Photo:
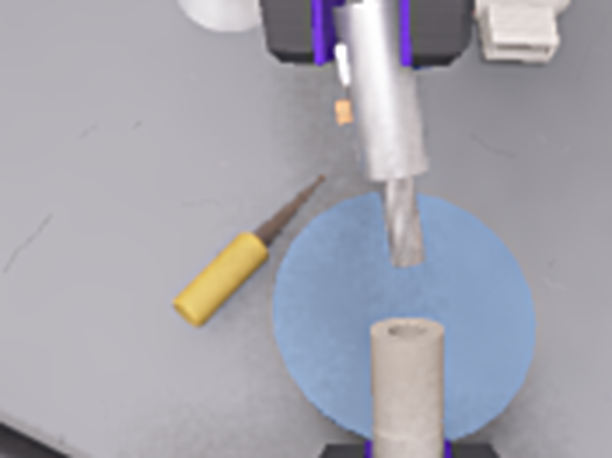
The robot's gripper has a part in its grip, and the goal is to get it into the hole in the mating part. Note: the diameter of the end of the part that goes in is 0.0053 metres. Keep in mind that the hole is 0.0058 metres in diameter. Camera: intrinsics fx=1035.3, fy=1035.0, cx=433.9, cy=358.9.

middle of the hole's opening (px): (407, 330)
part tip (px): (408, 262)
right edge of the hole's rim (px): (426, 329)
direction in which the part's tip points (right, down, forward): [0.14, 0.94, 0.32]
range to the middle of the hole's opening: 15.6 cm
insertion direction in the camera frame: [0.00, 0.93, 0.38]
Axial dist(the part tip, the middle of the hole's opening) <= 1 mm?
no
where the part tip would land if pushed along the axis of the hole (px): (409, 326)
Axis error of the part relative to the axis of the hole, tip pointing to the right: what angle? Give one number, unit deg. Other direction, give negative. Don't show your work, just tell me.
8
